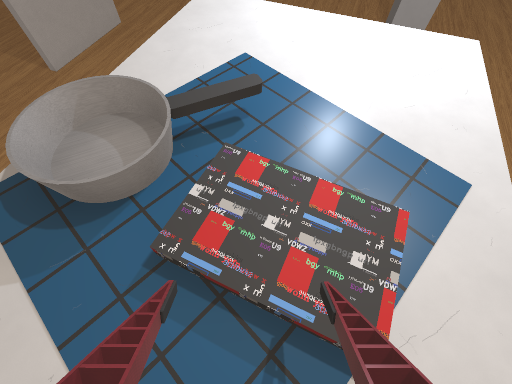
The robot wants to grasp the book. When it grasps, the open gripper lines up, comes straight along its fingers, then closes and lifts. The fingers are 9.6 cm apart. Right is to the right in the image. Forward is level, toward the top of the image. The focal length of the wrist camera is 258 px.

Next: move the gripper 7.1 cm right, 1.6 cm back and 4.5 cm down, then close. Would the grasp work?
No.

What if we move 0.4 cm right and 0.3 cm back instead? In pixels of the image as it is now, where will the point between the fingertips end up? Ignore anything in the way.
(255, 291)

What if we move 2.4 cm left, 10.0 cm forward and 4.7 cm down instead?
(227, 195)
